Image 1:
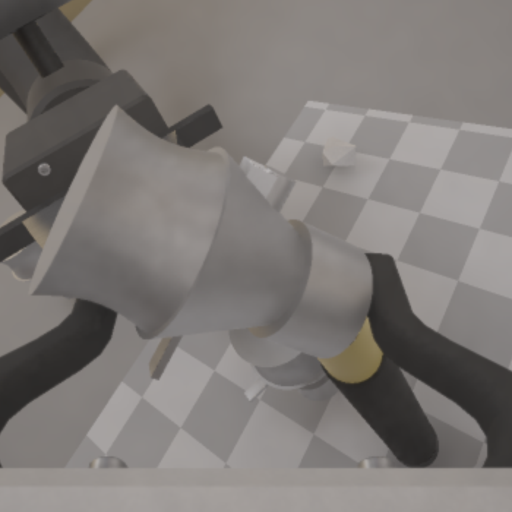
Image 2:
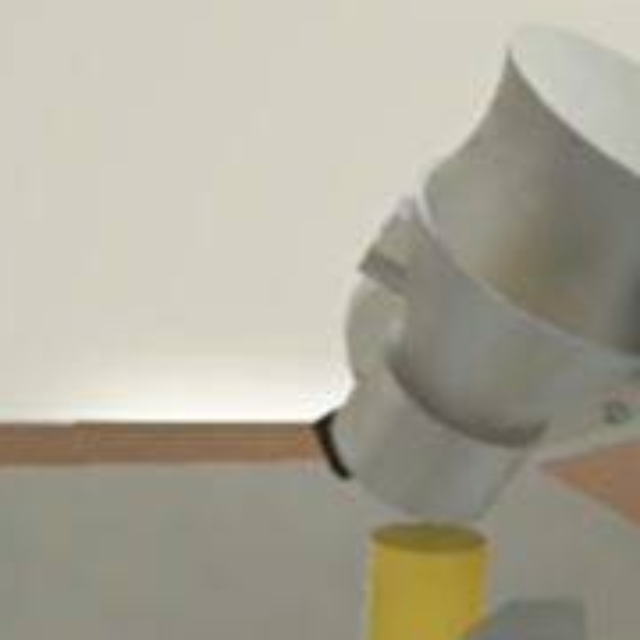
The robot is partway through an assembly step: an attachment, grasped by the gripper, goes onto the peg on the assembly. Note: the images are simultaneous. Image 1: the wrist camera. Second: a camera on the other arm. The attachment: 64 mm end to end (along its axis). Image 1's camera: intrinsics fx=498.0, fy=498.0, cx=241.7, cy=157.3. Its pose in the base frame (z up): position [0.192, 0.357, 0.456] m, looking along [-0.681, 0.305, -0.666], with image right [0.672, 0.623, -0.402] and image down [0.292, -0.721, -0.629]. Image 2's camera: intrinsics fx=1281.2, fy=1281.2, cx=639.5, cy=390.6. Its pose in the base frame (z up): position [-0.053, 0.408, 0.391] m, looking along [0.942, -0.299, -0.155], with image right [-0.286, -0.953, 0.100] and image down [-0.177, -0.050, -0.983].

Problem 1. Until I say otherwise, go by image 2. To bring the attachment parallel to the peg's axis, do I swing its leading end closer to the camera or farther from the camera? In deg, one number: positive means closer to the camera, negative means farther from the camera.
+26

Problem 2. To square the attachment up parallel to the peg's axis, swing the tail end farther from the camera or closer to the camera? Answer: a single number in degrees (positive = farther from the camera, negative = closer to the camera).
+26

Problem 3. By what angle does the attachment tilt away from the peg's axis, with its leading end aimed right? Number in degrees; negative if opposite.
-24

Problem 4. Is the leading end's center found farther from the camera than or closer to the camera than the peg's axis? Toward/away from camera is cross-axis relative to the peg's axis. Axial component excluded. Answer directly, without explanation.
farther

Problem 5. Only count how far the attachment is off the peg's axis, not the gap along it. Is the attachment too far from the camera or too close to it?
Too far from the camera, by 3 mm.

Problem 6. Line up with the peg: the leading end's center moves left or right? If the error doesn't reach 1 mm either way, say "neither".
right
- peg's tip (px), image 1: (329,318)
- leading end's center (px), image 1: (333,299)
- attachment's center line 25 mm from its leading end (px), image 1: (243,263)
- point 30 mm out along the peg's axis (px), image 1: (289,260)
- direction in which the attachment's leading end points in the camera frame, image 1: [0.85, 0.41, 0.34]
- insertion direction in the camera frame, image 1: [0.40, 0.63, 0.67]
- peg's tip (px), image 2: (429,537)
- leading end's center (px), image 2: (416,458)
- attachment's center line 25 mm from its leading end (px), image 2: (496,336)
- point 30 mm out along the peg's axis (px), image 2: (444,339)
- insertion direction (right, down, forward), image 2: [-0.10, 0.98, 0.15]
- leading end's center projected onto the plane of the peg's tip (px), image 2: (410,530)
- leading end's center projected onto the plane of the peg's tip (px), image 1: (345,318)
